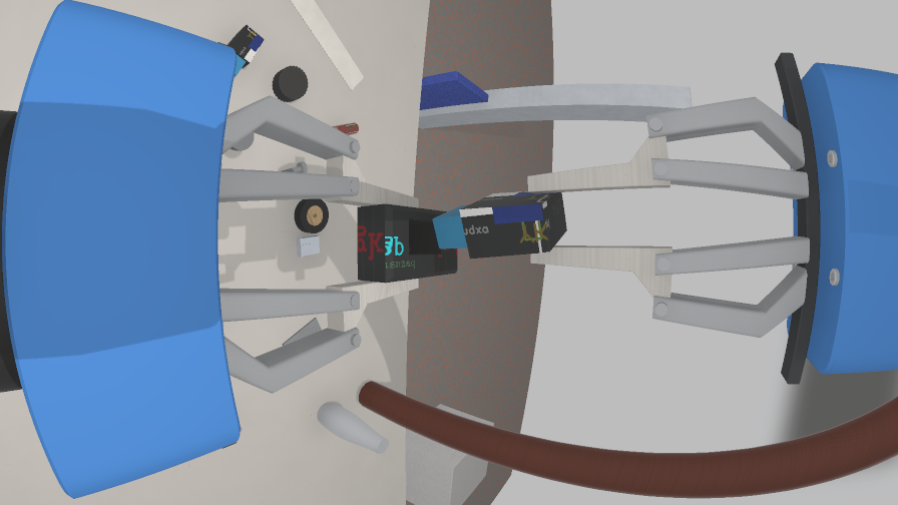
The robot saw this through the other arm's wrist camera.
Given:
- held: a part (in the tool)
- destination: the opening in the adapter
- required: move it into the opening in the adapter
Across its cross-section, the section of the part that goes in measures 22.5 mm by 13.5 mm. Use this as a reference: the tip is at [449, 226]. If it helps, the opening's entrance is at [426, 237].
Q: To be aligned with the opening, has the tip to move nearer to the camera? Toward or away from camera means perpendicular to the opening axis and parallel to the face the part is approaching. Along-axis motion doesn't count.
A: Yes
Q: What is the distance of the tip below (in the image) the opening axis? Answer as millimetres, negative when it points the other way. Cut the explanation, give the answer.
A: -5
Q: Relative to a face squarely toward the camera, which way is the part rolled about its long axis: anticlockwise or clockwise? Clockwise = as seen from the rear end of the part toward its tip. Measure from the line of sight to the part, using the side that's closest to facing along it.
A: Anticlockwise
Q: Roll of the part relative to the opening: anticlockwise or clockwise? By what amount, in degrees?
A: 19° anticlockwise
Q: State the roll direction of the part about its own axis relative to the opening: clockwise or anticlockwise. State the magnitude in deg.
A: 19° anticlockwise
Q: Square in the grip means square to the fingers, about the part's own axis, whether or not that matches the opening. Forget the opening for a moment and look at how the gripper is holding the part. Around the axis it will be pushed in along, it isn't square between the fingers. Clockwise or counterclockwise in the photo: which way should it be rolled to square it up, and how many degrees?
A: clockwise, 15 degrees
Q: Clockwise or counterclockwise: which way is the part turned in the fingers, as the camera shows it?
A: counterclockwise
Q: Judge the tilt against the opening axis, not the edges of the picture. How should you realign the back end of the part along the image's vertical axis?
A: Tilt it down
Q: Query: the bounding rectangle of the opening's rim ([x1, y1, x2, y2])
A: [409, 219, 441, 254]
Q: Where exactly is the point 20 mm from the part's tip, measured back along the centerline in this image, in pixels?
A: [488, 223]
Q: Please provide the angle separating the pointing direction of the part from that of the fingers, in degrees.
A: 2
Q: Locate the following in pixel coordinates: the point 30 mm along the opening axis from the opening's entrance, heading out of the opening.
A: [486, 236]
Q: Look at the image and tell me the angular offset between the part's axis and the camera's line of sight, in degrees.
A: 55
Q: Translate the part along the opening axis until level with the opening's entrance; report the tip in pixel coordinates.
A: [433, 226]
